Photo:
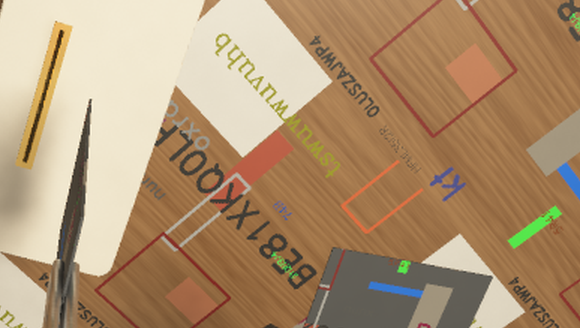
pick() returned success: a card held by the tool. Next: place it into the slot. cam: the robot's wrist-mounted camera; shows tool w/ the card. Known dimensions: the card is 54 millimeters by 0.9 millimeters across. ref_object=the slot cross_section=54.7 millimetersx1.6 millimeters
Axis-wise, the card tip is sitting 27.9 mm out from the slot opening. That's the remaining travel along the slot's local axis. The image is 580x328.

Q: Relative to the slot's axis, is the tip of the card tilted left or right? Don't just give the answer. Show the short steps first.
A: Tip at [75, 167]
50 mm back along its center line: [68, 237]
If it were straight, that would be at [75, 226]
The difference has a component of 6.8 px left
At about 3.36 px/mm, that's 6.8 / 3.36 = 2.0 mm
Its tail end leans asin(2.0 / 50) = 2° that way, so its tip points right
Answer: right
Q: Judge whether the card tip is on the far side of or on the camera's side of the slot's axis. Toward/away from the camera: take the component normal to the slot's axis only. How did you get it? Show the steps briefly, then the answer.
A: Tip at [75, 167], slot at [42, 98]
Gap along the axis ≈ 27.9 mm
Pushed straight in, it lands at [75, 143]
Its miss has a component of 42.4 px away from the camera
Scale that way ≈ 2.43 px/mm
Offset = 42.4 / 2.43 = 17.4 mm
Answer: far side
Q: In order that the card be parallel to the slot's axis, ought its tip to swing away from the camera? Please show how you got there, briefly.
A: Tip at [75, 167]
50 mm back along its center line: [68, 237]
If it were straight, that would be at [75, 226]
The difference has a component of 11.6 px away from the camera
At about 3.04 px/mm, that's 11.6 / 3.04 = 3.8 mm
Its tail end leans asin(3.8 / 50) = 4° that way, so its tip points towards the camera
Answer: yes
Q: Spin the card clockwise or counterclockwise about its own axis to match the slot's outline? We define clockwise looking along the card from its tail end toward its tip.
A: clockwise
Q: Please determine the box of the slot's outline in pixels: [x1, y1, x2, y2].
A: [23, 32, 63, 160]
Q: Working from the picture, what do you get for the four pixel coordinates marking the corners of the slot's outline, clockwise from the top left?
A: [59, 32], [63, 33], [27, 160], [23, 159]
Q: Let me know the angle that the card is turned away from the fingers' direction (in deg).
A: 2°
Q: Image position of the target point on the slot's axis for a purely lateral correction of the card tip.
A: [39, 119]
